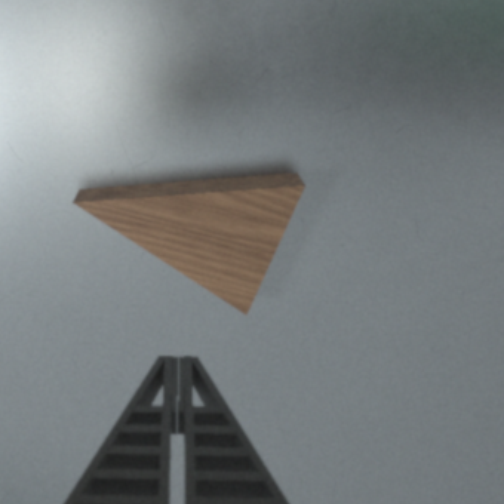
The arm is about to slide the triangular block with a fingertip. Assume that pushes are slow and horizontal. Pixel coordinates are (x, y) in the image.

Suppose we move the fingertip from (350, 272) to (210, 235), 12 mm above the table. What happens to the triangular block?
It slides along with almost no turn.
